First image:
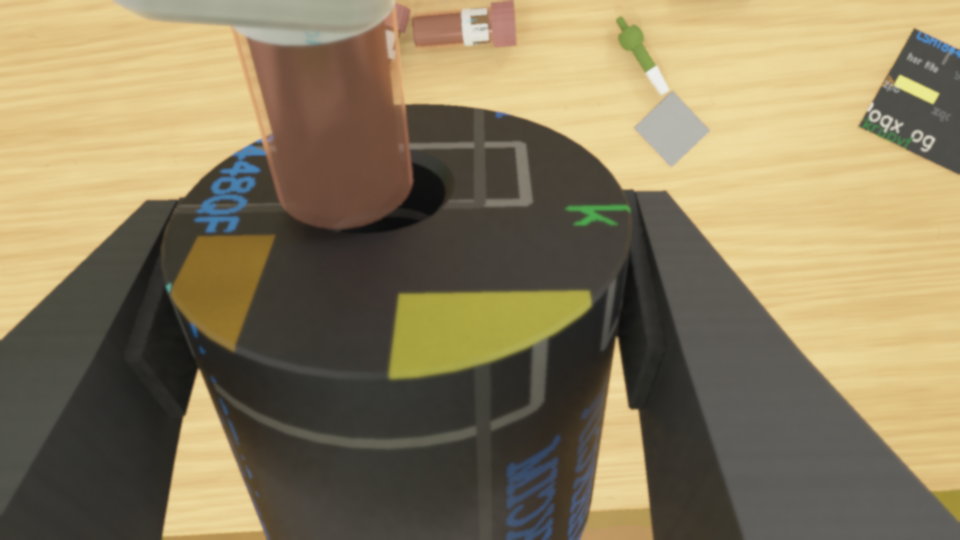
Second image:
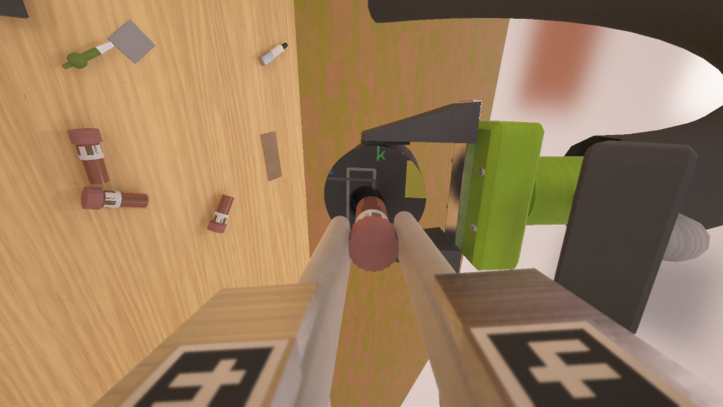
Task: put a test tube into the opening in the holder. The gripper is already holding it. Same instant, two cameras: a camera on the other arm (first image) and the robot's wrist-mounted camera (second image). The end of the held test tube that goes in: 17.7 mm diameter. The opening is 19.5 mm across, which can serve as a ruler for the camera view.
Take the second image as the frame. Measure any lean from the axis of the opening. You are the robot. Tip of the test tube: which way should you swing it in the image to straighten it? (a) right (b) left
a
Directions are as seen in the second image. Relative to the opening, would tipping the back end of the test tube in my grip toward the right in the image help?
No
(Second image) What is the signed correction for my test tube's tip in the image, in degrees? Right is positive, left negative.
6°
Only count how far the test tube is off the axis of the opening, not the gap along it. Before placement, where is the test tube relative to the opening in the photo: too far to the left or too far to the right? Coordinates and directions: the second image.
It's too far to the right.
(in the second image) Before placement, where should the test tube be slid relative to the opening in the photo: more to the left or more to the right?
It should be slid more to the left.
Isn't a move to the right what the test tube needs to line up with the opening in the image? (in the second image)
No
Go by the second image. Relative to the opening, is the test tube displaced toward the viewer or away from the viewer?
Away from the viewer
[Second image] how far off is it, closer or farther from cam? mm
farther, 2.2 mm
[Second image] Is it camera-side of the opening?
No.
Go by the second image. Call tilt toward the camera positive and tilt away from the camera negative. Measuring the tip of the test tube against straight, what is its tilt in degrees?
-2°
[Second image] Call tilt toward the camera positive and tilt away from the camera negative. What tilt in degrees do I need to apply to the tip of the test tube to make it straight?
+2°
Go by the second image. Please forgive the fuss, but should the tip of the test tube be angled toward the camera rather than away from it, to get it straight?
Yes
